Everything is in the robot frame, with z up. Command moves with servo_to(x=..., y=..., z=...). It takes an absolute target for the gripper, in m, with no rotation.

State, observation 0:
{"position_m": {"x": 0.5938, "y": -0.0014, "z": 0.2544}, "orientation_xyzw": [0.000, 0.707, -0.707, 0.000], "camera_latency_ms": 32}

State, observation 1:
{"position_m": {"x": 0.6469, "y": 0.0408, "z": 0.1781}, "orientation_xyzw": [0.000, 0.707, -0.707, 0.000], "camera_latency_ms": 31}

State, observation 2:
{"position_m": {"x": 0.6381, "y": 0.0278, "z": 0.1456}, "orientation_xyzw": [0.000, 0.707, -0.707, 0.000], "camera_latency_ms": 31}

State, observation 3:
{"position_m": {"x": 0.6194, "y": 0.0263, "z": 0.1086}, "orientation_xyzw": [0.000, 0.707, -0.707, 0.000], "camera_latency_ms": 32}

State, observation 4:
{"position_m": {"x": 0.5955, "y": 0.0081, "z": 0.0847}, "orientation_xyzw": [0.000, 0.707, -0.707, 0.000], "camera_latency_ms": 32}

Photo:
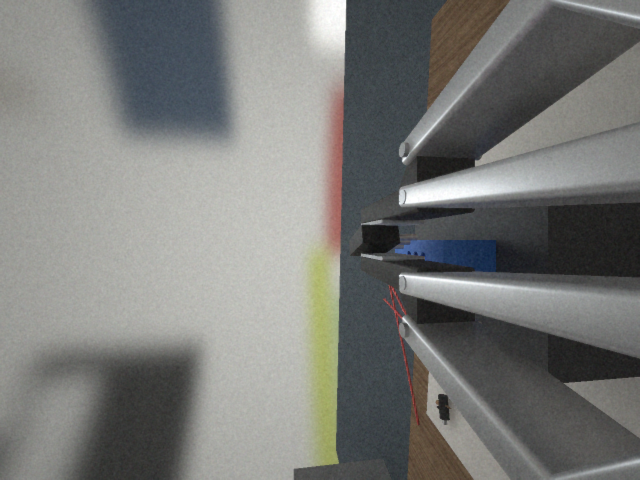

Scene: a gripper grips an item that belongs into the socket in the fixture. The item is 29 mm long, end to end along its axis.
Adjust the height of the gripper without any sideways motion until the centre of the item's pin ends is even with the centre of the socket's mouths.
servo_to(x=0.5955, y=0.0081, z=0.0781)
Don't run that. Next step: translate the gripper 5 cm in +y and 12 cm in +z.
servo_to(x=0.5955, y=0.0581, z=0.2047)
